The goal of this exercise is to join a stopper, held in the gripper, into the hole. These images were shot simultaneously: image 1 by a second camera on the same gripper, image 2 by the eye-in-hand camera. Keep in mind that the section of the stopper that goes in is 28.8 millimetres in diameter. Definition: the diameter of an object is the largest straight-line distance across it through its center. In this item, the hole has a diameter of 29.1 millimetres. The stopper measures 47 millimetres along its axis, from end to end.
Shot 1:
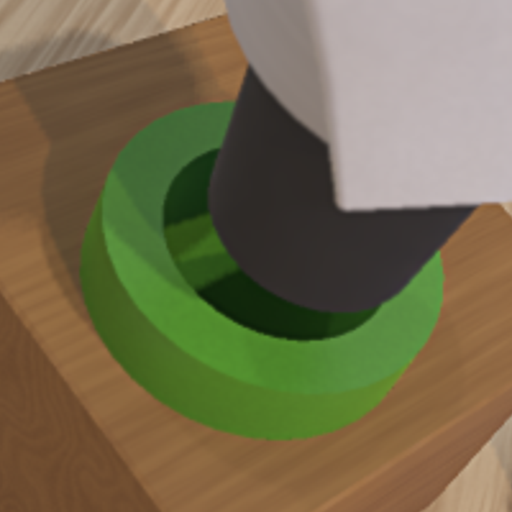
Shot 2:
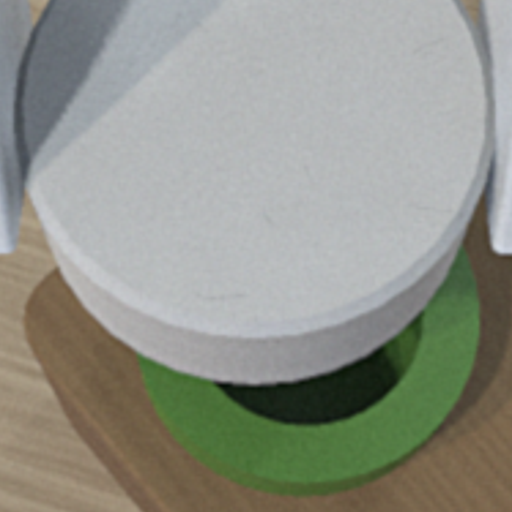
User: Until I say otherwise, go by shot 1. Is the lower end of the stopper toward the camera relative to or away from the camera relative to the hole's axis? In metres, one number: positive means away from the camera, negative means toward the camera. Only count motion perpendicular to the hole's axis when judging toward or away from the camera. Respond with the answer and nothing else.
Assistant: -0.0060
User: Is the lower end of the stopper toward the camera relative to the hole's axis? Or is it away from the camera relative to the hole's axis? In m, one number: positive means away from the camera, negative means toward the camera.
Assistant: -0.0060
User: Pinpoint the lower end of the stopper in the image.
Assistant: (318, 216)
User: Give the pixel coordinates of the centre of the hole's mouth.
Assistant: (281, 238)
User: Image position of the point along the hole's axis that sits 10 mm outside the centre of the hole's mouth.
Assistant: (310, 187)
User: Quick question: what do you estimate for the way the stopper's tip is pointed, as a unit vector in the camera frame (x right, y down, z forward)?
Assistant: [-0.41, 0.59, 0.70]
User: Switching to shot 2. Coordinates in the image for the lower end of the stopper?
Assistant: (254, 279)
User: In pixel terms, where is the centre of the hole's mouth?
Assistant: (305, 311)
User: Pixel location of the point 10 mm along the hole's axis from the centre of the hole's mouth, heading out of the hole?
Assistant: (310, 287)
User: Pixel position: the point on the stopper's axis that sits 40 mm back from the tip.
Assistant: (254, 135)
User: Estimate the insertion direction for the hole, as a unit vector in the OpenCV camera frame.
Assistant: [-0.01, 0.23, 0.97]
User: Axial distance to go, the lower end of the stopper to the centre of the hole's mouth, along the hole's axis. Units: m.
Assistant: 0.0128 m
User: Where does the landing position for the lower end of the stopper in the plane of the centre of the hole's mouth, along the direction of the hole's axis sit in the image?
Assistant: (252, 310)
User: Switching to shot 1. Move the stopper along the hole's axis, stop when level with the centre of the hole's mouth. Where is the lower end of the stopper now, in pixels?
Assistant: (279, 281)
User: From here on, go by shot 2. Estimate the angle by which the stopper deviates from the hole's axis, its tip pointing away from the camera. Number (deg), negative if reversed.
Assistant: -1
